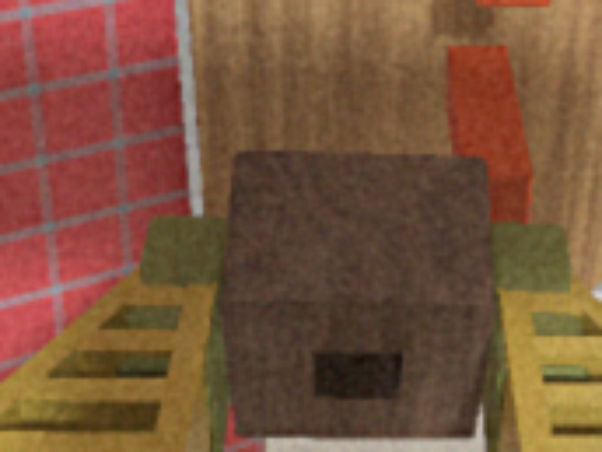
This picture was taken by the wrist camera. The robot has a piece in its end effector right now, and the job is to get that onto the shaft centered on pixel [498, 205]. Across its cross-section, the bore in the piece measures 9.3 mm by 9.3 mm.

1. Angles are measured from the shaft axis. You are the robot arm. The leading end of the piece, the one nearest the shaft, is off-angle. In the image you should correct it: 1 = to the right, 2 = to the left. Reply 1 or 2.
2
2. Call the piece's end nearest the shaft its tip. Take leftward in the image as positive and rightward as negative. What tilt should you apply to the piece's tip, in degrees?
3°
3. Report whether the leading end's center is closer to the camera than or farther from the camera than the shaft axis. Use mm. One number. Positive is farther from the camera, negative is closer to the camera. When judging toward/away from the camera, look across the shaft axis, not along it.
-2
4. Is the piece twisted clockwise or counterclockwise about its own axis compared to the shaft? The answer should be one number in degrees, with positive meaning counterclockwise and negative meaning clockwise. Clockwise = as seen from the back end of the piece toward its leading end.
0
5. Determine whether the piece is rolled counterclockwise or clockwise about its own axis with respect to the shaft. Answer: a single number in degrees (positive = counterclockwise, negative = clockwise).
0
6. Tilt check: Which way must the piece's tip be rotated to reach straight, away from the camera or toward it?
The tip must be rotated 16° away from the camera.
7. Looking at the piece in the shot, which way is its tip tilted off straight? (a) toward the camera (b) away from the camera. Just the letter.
a
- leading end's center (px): [360, 229]
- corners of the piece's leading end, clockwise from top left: [232, 147], [488, 154], [469, 299], [246, 295]
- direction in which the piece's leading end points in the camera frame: [-0.04, -0.80, 0.60]
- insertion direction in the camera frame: [-0.09, -0.60, 0.80]
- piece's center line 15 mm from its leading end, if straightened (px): [362, 311]
